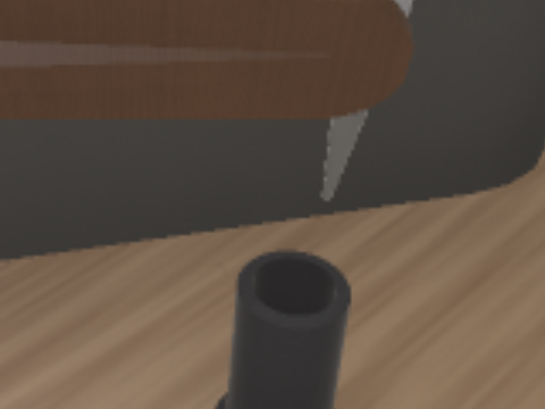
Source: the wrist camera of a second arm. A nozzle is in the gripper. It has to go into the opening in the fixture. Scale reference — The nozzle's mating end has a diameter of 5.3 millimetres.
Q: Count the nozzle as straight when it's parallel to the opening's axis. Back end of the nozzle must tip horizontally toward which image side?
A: Left
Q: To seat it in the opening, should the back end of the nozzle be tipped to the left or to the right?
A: left
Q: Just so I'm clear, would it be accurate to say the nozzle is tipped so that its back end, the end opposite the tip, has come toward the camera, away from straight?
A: Yes
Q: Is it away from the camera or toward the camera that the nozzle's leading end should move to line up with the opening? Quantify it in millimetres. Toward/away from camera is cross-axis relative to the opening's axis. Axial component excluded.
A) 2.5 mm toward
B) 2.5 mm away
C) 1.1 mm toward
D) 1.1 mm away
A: B
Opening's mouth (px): [293, 285]
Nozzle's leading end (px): [326, 198]
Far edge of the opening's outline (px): [297, 258]
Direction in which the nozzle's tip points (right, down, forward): [-0.01, 0.62, 0.79]
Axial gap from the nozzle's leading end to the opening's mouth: 17.4 mm
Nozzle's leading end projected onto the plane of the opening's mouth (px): [312, 301]
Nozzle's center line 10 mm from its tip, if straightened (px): [335, 132]
